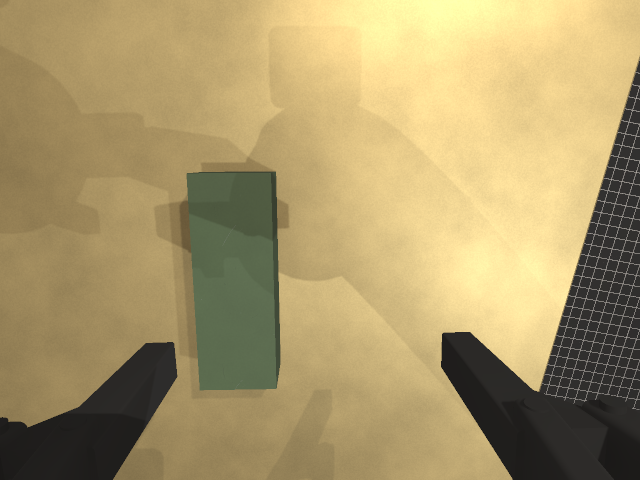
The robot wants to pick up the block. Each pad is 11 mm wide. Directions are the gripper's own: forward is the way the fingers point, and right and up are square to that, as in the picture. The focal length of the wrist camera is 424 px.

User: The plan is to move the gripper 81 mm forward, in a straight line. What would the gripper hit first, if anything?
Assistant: The block
